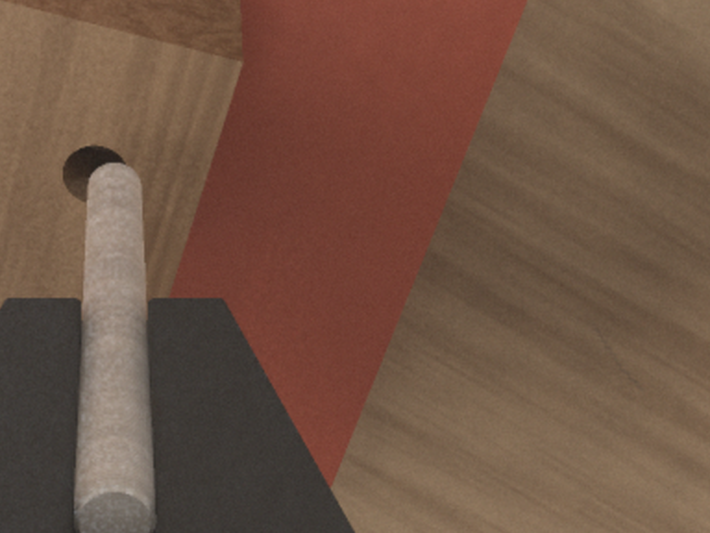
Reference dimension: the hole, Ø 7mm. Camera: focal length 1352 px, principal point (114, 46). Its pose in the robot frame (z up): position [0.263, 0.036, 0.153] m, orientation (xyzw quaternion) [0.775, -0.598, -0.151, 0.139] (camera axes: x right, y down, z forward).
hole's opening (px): (95, 175)
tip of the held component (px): (114, 186)
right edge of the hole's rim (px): (128, 180)
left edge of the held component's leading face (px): (88, 182)
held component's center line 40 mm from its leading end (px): (114, 434)
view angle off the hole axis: 29.2°
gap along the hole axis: 12 mm
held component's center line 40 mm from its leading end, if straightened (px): (74, 475)
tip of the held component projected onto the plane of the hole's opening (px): (122, 130)
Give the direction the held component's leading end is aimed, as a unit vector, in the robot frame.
[-0.10, 0.04, -0.99]
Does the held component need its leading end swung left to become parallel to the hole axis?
no
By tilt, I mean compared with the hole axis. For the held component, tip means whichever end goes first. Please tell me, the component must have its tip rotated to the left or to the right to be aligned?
To the right.
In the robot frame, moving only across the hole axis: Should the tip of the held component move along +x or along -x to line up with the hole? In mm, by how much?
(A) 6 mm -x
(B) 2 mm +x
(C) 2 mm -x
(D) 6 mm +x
A
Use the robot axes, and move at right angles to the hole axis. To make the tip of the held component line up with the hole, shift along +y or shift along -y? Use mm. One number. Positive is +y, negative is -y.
1
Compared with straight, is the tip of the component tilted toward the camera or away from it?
The tip is tilted 5.4° away from the camera.
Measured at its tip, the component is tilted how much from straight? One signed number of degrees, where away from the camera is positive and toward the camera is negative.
+5.4°
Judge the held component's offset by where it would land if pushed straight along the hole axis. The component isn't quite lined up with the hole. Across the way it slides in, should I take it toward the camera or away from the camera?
away
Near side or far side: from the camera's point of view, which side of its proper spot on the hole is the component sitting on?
Near side
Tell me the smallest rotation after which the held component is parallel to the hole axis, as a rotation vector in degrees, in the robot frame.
[-3, -6, 0]
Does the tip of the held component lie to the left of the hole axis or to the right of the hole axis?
right
